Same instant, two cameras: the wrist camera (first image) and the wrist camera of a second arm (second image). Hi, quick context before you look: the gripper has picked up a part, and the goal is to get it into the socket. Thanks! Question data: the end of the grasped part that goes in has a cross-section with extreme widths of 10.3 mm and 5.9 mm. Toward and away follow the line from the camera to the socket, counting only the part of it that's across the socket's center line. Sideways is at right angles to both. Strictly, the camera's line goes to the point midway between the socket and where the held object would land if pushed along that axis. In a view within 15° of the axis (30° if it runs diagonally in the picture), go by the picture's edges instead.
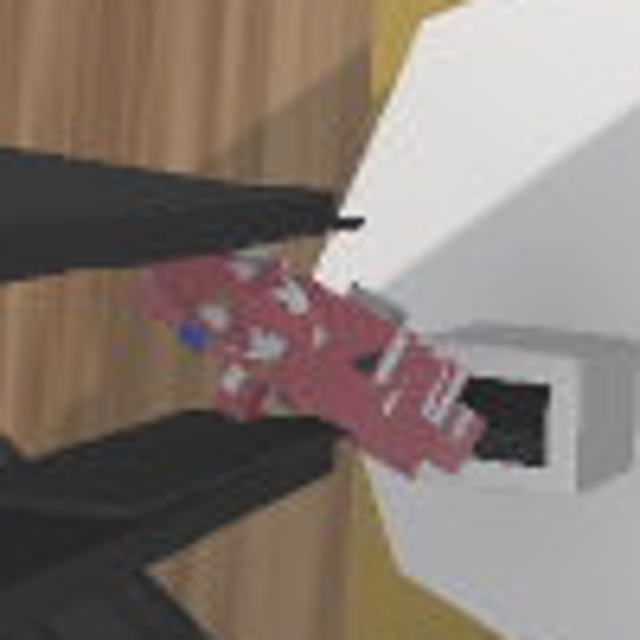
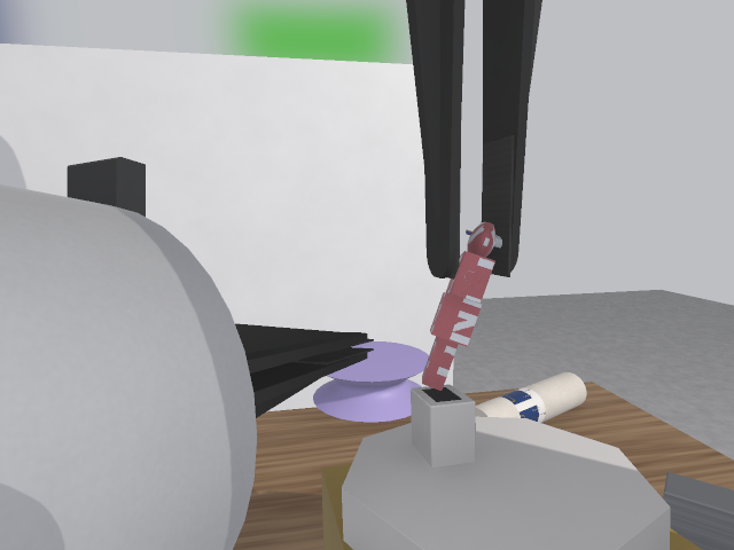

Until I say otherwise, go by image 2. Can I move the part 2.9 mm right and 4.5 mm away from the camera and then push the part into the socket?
No. That move goes the wrong way. Swing the part's tail end 20° left and 6° toward the camera, pivoting on its leading end. Twist it 20° counterclockwise, as seen from its tail end. Shift the part 2.9 mm right and 4.5 mm toward the camera. Then guide it straight in.
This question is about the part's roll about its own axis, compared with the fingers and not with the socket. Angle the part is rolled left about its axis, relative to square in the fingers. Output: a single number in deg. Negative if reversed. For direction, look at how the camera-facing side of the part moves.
23
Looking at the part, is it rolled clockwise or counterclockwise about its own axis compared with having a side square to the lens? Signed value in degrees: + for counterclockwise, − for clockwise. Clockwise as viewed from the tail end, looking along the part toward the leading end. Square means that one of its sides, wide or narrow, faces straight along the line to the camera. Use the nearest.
5
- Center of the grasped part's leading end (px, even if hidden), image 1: [428, 426]
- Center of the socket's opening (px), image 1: [487, 419]
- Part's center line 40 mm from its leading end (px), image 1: [253, 311]
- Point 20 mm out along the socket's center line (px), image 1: [396, 451]
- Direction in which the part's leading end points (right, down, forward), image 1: [0.38, 0.36, 0.85]
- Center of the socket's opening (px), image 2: [441, 394]
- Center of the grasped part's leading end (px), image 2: [431, 384]
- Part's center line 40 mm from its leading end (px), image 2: [476, 256]
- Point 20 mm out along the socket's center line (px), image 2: [440, 325]
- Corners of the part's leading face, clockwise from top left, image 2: [421, 378], [439, 384], [441, 390], [422, 384]
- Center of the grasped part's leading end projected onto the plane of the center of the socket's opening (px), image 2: [431, 389]
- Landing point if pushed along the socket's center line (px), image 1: [435, 423]
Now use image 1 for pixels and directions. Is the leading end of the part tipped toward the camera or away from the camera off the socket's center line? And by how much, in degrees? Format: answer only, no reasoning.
Away, 10°
